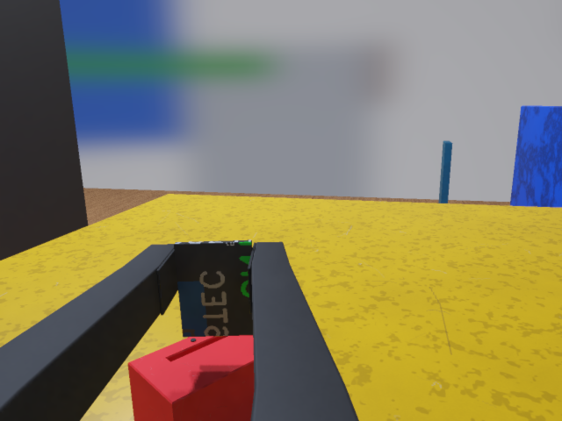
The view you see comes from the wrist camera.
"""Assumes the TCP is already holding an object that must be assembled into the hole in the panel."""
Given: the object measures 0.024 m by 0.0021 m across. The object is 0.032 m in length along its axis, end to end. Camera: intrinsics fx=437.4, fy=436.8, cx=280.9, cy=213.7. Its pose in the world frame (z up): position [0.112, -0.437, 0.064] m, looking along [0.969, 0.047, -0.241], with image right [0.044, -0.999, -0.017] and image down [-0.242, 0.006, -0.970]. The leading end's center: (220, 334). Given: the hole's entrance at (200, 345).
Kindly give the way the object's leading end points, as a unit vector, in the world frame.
[0.00, -0.02, -1.00]
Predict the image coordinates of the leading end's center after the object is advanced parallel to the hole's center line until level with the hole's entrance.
(221, 359)
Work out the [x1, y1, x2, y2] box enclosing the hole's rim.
[166, 331, 231, 361]
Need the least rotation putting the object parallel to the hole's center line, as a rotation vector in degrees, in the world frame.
[1, 0, 0]
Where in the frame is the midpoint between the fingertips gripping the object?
(217, 262)
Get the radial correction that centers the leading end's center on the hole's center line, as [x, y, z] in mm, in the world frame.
[8.4, 8.9, 0.0]
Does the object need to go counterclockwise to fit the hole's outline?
Yes
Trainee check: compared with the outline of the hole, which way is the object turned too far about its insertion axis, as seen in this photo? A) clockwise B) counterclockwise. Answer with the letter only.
A
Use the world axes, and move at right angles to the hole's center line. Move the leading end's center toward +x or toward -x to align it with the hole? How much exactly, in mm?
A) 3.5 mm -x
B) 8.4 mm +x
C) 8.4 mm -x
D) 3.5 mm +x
B
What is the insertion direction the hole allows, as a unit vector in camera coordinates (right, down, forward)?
[0.02, 0.97, 0.24]
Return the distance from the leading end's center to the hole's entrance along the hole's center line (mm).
8.9 mm
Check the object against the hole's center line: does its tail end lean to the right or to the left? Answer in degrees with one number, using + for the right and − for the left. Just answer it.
-1
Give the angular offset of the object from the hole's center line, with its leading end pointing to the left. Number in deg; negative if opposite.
-1
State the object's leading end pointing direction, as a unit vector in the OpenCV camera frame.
[0.03, 0.97, 0.24]
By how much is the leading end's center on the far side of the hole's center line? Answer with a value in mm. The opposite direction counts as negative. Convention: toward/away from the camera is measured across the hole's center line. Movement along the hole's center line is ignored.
-10.2
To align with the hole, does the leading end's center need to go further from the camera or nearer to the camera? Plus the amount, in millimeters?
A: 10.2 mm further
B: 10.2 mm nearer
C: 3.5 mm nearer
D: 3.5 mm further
A
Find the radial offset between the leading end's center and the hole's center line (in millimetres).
12.3 mm
